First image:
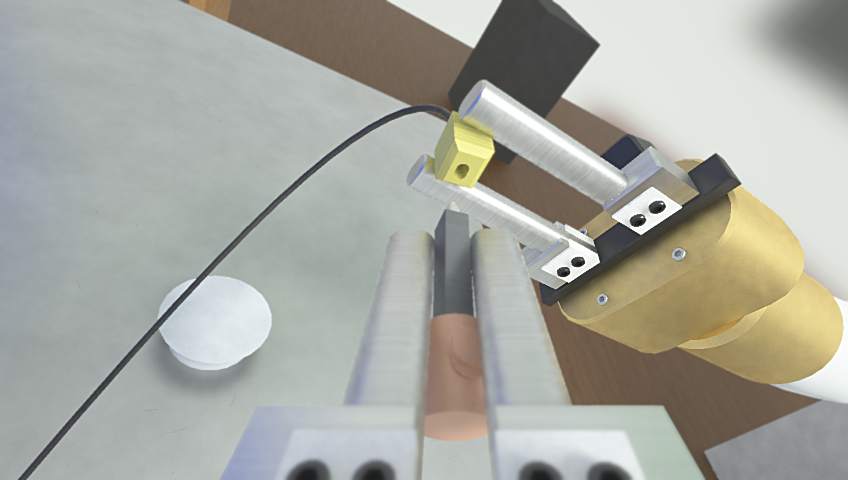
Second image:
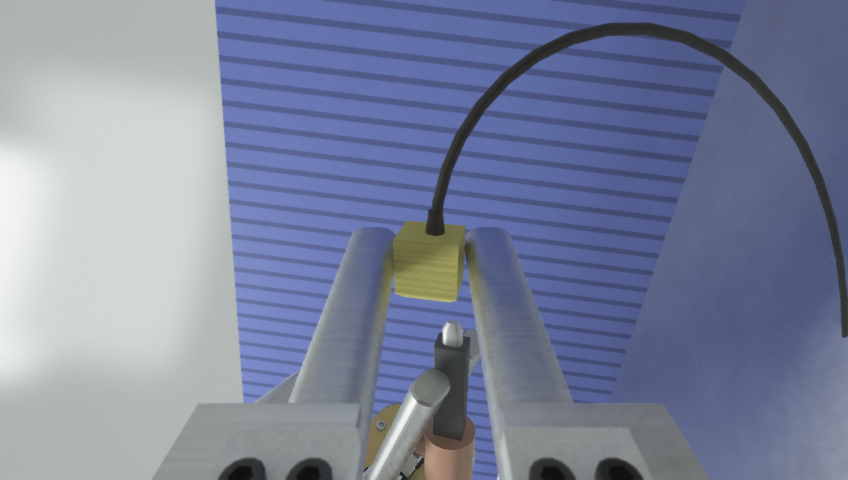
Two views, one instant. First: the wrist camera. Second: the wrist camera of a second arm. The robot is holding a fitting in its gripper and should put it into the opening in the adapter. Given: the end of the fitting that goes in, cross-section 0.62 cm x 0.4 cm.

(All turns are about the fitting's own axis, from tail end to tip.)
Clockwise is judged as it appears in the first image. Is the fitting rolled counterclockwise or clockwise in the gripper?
Clockwise
